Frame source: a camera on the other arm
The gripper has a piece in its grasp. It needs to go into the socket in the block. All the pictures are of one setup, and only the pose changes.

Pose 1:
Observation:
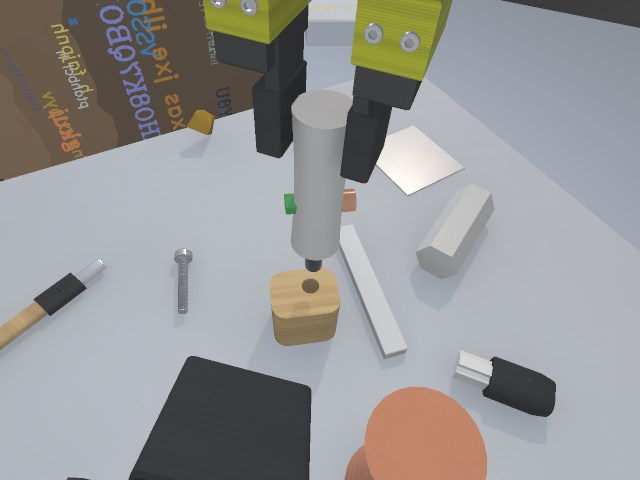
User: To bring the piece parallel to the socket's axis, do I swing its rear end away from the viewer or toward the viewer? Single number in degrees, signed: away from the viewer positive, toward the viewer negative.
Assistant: -2
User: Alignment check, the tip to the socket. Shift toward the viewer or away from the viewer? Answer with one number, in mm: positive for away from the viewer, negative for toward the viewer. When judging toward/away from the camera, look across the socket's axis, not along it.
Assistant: -2.1
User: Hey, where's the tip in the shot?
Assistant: (313, 265)
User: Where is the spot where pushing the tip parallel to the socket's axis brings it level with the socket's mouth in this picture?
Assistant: (312, 282)

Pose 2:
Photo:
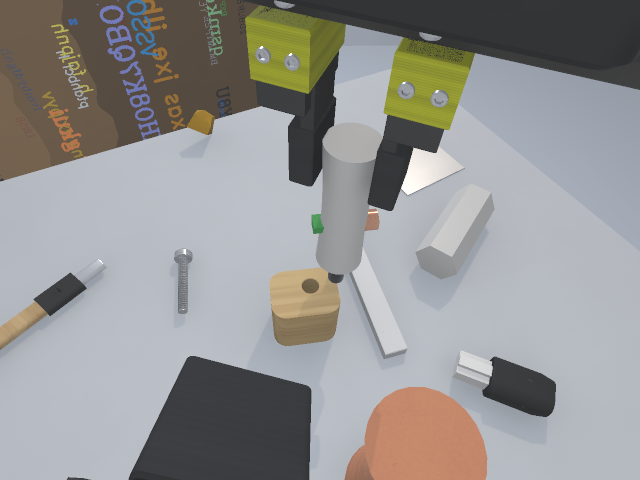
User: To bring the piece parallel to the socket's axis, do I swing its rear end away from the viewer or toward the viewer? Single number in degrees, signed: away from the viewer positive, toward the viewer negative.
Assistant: 0
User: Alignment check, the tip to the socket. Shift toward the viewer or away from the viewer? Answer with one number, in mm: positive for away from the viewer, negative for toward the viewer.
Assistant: -5.4
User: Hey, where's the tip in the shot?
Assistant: (335, 276)
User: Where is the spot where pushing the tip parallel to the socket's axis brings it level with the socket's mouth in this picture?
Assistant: (335, 278)
